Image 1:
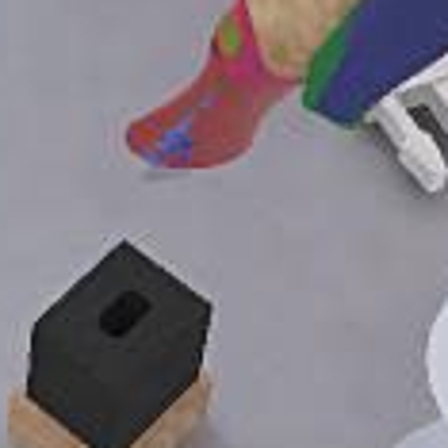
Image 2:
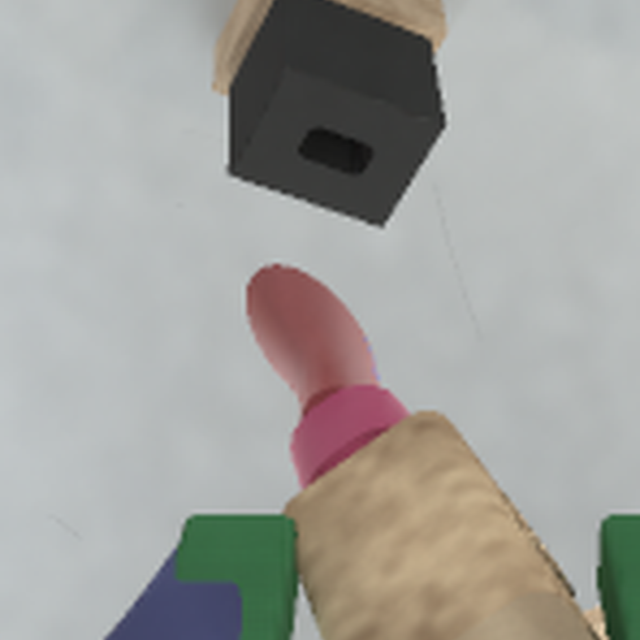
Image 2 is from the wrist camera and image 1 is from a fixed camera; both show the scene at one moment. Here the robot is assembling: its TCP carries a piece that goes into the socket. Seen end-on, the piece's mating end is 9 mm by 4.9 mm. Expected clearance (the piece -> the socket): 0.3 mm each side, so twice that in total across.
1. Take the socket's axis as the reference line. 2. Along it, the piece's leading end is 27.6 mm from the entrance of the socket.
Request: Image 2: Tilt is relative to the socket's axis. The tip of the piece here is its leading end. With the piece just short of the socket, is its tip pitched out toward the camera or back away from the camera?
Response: Back away from the camera

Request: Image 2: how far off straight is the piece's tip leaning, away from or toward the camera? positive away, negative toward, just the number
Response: +18.8°

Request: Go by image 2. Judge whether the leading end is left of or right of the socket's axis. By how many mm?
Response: Left, 7 mm

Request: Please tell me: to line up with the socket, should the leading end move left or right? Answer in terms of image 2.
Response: Right

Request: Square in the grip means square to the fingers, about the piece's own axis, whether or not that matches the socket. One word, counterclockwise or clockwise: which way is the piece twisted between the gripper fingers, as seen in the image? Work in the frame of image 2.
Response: counterclockwise

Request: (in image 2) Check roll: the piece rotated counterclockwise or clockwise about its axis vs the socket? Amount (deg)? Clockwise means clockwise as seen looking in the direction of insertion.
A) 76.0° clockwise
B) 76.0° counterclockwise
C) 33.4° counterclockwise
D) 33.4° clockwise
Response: D

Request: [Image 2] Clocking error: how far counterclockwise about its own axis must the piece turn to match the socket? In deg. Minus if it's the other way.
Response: 33.4

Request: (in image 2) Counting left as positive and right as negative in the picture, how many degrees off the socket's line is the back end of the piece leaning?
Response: -9.8°

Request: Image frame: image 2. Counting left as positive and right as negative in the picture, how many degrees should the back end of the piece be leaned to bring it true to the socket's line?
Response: 9.8°
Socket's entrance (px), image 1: (123, 313)
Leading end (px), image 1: (150, 175)
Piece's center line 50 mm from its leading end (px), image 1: (289, 38)
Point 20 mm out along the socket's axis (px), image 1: (134, 240)
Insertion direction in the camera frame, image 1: [0.00, 0.69, 0.72]
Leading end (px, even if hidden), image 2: (287, 289)
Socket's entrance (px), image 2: (336, 151)
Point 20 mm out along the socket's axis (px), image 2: (344, 247)
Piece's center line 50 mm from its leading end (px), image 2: (387, 489)
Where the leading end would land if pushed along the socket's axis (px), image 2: (282, 152)
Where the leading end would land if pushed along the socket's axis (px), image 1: (134, 278)

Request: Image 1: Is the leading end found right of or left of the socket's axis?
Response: Right

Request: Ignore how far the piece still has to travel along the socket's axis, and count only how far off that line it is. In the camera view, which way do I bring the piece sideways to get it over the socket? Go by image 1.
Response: To the left
